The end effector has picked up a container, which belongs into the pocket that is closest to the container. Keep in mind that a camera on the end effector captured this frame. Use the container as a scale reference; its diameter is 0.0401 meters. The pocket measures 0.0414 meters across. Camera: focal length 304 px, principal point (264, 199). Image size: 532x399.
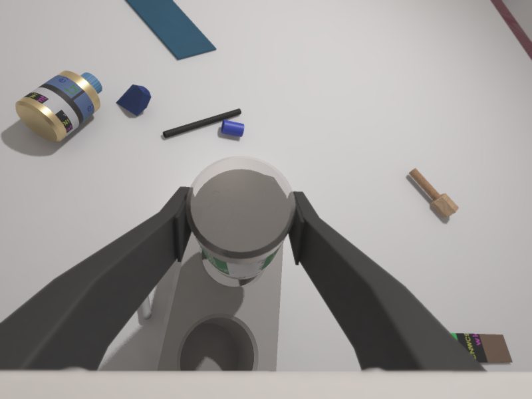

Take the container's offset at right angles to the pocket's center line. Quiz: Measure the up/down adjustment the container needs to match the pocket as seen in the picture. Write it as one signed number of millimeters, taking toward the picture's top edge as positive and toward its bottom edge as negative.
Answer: +2.8 mm
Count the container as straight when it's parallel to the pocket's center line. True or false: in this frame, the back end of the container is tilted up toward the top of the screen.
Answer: False
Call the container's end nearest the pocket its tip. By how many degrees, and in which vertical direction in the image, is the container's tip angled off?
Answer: 7.9° up
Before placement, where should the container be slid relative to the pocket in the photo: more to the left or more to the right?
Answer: It should be slid more to the right.
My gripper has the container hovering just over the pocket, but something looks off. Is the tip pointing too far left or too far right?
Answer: Too far right.
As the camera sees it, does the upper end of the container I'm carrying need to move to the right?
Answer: Yes
